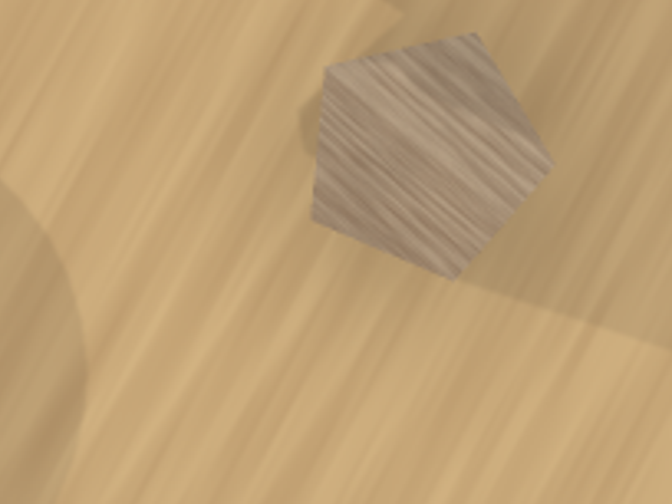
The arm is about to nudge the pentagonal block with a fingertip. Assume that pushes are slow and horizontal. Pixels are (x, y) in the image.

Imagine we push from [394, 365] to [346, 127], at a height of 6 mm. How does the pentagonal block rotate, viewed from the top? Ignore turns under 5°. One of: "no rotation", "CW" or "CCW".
CW
